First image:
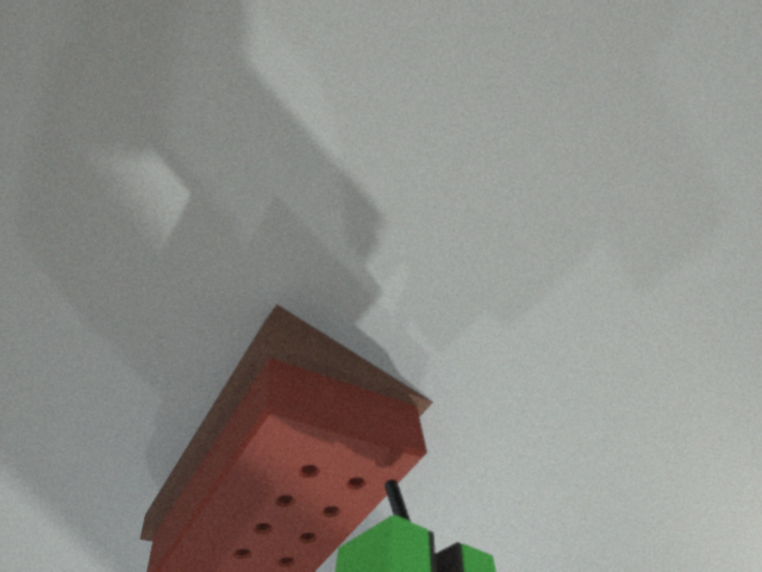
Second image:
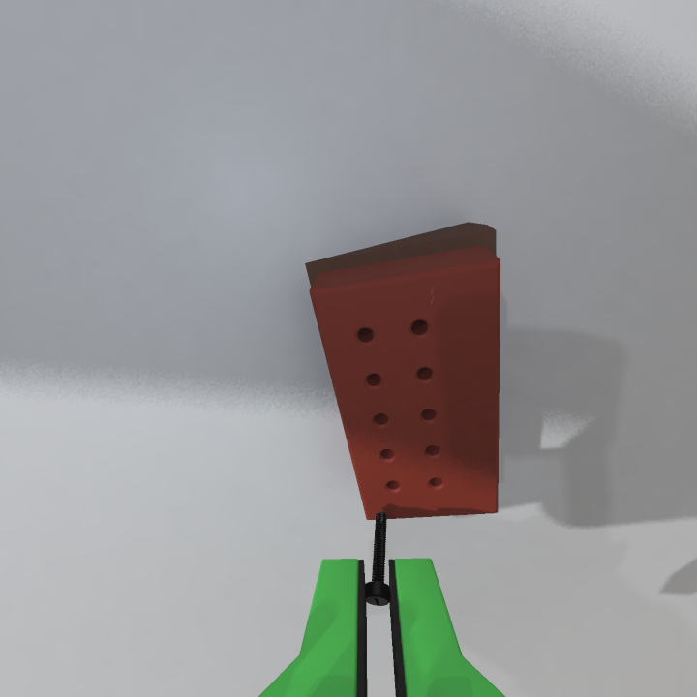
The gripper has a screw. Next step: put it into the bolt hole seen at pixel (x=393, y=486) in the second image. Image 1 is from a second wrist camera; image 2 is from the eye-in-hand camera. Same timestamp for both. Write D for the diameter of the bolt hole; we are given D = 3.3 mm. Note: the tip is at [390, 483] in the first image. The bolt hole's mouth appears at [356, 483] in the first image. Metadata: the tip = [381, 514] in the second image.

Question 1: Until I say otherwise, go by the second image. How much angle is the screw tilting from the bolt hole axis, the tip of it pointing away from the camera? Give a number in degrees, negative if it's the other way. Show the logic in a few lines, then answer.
Tip at [381, 514]
10 mm back along its center line: [379, 554]
If it were straight, that would be at [381, 551]
The difference has a component of 3.6 px away from the camera
At about 2.55 px/mm, that's 3.6 / 2.55 = 1.4 mm
Its tail end leans asin(1.4 / 10) = 8° that way, so its tip points toward the camera
So: -8
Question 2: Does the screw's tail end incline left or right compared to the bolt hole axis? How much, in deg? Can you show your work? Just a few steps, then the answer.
Tip at [381, 514]
10 mm back along its center line: [379, 554]
If it were straight, that would be at [381, 551]
The difference has a component of 2.3 px left
At about 4.2 px/mm, that's 2.3 / 4.2 = 0.5 mm
Its tail end leans asin(0.5 / 10) = 3° that way, so its tip points right
So: 3° left
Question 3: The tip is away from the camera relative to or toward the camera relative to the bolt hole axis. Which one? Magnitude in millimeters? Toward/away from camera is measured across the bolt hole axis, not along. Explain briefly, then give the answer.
The second image: tip at [381, 514], bolt hole at [393, 486]
The first image: tip at [390, 483], bolt hole at [356, 483]
Let g be the gap along the axis, d the offset away from the second image's camera, and s the offset to the right in the second image
s ≈ -3.2 mm
In the second image it looks 6.9 mm out along the axis: 0.76 g + 0.65 d + 0.01 s = 6.9
In the first image it looks 0.9 mm out along the axis: 0.82 g - 0.43 d - 0.37 s = 0.9
Solving: g = 3.3 mm, d = 6.9 mm
So: 6.9 mm away
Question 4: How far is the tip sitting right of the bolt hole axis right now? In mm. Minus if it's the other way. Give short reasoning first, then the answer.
Tip at [381, 514], bolt hole at [393, 486]
Gap along the axis ≈ 3.2 mm
Pushed straight in, it lands at [381, 504]
Its miss has a component of 12.3 px left
Scale that way ≈ 3.79 px/mm
Offset = 12.3 / 3.79 = 3.2 mm
So: -3.2
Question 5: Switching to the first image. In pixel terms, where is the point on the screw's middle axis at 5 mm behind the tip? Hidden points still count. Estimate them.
[397, 503]
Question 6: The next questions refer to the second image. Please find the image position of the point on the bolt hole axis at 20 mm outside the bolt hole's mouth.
[396, 563]
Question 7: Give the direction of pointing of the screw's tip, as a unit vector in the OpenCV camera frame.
[0.12, -0.60, 0.79]
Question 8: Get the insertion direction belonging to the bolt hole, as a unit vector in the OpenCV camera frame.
[0.08, -0.48, 0.87]
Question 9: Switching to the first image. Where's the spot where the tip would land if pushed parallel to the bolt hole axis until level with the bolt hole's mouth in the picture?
[388, 470]
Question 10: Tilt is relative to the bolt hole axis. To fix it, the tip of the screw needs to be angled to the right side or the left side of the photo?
It needs to be angled to the right side.
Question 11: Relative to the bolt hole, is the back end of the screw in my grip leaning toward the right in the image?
Yes
